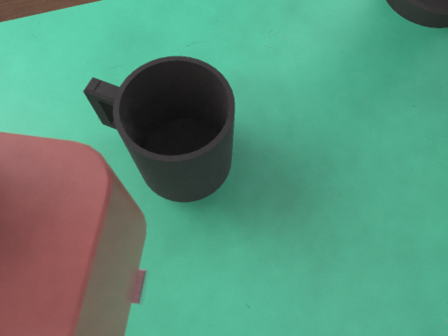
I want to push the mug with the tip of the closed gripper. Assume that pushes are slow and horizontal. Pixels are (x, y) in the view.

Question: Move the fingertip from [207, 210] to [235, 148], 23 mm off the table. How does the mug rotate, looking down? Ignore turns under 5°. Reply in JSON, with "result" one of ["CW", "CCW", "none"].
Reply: {"result": "CCW"}
